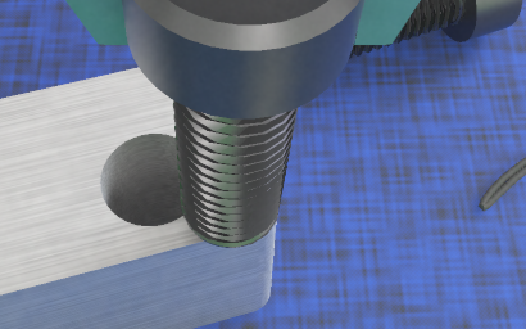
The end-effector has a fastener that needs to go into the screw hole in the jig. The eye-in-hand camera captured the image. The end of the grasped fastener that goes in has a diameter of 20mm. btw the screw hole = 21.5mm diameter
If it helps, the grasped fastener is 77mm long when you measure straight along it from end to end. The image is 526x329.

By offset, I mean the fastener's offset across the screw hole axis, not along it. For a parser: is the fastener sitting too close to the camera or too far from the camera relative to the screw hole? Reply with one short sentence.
It is too close to the camera.

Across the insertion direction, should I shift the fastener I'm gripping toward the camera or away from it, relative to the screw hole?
I should shift it away from the camera.

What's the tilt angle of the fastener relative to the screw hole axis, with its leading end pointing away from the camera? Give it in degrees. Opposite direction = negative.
1.3

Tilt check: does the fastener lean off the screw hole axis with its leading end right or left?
Left

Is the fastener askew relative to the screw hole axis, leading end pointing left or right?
Left
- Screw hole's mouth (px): (152, 178)
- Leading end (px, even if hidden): (230, 202)
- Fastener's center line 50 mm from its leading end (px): (238, 61)
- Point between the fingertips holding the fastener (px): (245, 34)
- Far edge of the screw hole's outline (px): (148, 134)
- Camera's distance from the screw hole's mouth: 17.4 cm
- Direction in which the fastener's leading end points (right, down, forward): [-0.06, 0.51, 0.86]
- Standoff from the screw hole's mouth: 5 mm
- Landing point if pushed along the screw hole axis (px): (230, 213)
